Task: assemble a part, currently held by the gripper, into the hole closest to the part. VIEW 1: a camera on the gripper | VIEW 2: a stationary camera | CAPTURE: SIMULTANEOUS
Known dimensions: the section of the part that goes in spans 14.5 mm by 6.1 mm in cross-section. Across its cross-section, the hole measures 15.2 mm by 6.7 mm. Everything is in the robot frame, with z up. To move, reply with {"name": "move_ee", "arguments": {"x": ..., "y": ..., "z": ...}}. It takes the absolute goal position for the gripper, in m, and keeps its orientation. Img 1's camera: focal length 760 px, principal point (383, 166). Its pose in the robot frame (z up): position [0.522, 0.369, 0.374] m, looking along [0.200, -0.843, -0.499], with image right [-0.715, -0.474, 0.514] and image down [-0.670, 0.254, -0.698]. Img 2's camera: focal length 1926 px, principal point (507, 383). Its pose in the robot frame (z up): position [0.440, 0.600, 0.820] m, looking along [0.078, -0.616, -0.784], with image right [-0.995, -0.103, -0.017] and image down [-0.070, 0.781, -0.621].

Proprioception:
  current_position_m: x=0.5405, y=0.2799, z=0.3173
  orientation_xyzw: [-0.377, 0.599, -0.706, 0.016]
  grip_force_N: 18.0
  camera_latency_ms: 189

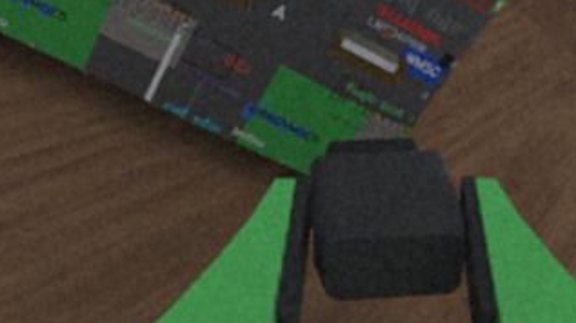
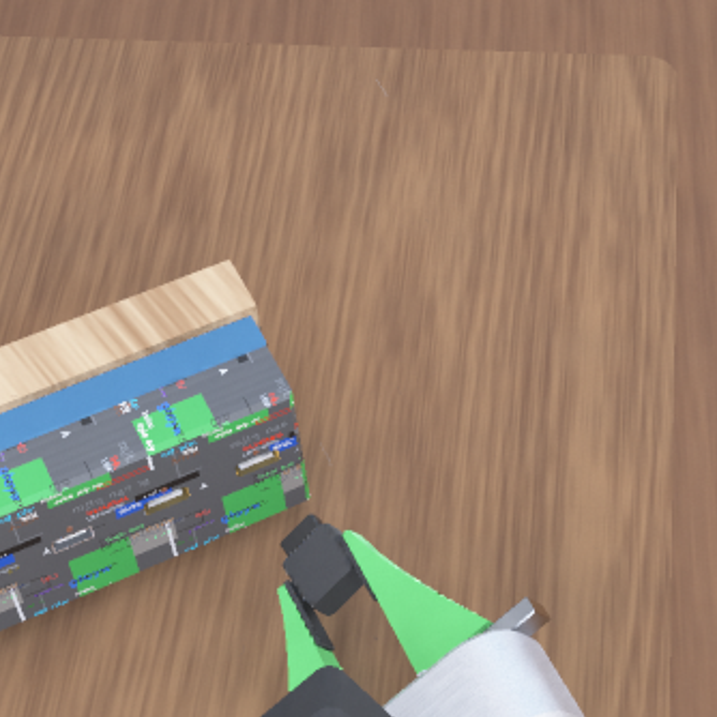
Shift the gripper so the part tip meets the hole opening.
{"name": "move_ee", "arguments": {"x": 0.5586, "y": 0.2553, "z": 0.3183}}
